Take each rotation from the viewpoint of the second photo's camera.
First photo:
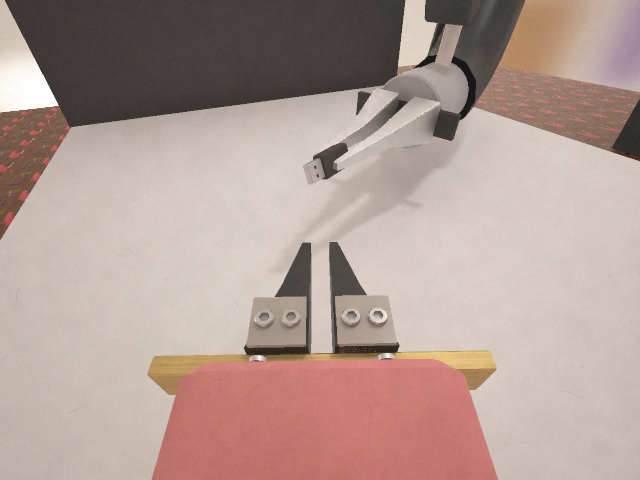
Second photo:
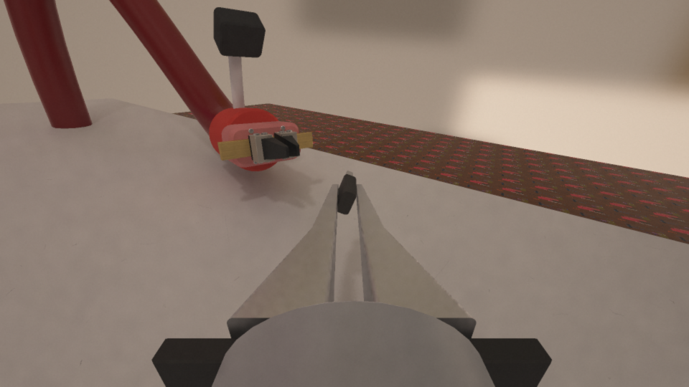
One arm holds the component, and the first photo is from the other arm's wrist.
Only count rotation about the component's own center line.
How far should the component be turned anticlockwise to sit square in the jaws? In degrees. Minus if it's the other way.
+22
